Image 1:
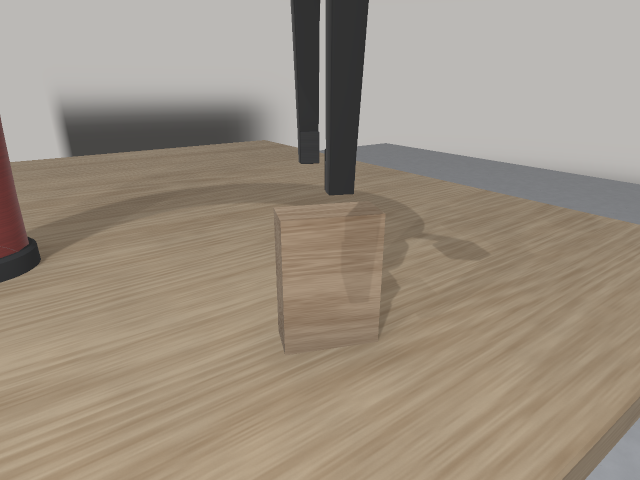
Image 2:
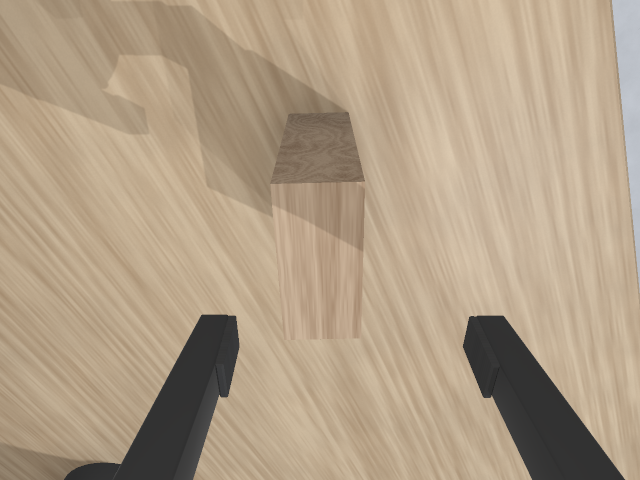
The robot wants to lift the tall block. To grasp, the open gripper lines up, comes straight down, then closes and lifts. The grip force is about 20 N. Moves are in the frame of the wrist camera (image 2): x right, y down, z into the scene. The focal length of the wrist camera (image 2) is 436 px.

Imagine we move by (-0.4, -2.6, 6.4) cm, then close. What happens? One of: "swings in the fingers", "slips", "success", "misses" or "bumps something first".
success

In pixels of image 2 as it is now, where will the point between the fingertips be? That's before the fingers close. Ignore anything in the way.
(332, 244)

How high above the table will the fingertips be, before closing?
4.9 cm

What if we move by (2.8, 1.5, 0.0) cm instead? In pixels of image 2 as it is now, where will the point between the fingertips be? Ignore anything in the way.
(441, 380)

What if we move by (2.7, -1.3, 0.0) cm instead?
(440, 289)

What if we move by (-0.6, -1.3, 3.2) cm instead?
(330, 278)

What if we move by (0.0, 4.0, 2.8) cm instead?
(346, 422)

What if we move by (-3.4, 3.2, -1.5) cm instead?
(230, 458)

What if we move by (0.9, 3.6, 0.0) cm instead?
(382, 449)

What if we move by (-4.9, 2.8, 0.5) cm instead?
(196, 415)

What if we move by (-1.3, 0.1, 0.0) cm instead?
(310, 334)
